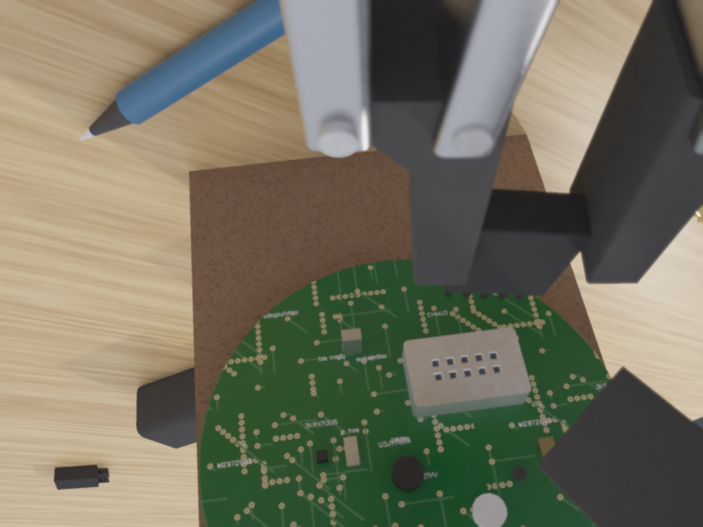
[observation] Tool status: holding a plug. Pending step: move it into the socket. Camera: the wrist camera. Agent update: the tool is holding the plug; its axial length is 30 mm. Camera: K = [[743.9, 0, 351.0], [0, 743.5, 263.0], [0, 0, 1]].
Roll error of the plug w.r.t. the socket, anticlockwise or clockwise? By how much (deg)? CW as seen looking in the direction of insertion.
Clockwise, 7°
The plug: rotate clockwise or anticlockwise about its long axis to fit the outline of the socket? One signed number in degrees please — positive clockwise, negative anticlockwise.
-7
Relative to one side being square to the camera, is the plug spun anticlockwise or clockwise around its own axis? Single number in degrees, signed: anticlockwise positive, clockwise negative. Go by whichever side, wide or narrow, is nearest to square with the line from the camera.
+34
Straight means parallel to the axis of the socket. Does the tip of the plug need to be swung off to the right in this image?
Yes.
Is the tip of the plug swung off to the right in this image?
No.
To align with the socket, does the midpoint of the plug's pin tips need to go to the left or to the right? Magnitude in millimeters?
Right, 1 mm
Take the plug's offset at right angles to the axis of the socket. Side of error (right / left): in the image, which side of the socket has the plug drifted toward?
Left
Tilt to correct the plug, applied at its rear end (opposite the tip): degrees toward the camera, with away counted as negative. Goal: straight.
-3°
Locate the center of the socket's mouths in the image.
[466, 366]
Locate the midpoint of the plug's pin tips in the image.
[482, 288]
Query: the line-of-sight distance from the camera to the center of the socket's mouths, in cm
17.9 cm
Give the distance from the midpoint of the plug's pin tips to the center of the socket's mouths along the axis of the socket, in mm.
37 mm
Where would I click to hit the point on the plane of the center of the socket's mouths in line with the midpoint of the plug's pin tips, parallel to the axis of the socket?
[460, 365]
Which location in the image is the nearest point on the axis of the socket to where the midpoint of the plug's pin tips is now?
[490, 289]
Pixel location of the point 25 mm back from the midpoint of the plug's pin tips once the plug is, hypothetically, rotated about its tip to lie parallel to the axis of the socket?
[504, 213]
